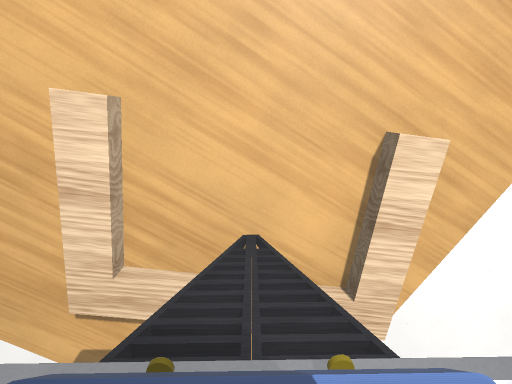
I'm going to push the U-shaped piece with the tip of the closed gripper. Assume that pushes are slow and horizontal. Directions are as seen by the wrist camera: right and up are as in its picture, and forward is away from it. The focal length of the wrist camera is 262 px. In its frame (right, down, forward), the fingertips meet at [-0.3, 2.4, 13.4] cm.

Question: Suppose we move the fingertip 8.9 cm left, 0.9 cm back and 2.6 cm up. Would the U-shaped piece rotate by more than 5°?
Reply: No
